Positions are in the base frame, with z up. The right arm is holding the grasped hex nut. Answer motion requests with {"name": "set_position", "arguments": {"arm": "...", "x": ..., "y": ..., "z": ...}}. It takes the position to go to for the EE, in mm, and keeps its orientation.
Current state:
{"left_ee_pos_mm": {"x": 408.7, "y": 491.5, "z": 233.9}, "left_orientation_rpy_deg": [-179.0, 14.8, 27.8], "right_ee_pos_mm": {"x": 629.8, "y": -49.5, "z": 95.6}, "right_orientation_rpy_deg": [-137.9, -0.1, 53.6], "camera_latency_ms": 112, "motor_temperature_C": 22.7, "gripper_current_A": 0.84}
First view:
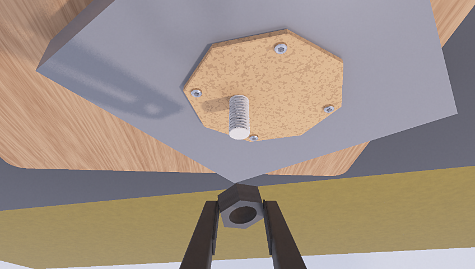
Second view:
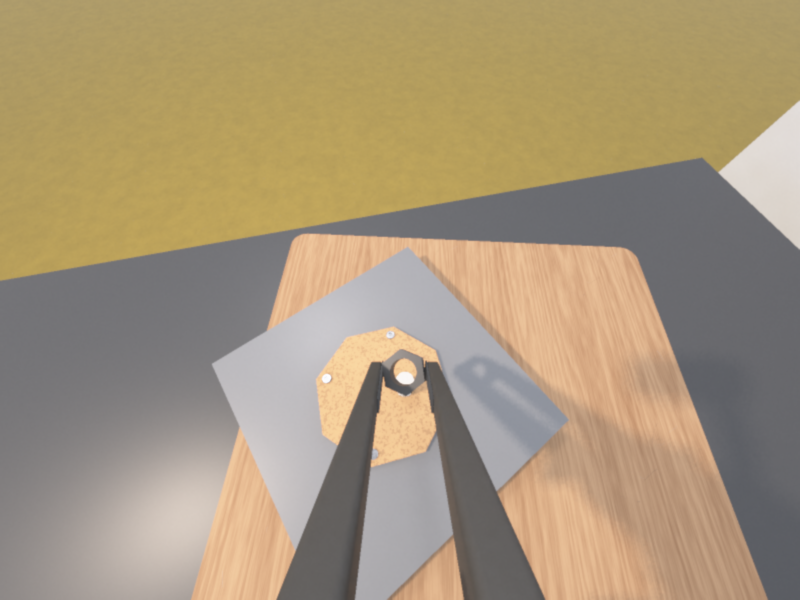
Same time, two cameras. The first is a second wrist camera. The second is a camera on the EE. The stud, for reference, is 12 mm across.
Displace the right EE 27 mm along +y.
{"name": "set_position", "arguments": {"arm": "right", "x": 629.8, "y": -22.5, "z": 95.6}}

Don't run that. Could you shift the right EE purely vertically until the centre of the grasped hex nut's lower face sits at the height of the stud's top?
{"name": "set_position", "arguments": {"arm": "right", "x": 629.8, "y": -49.5, "z": 57.0}}
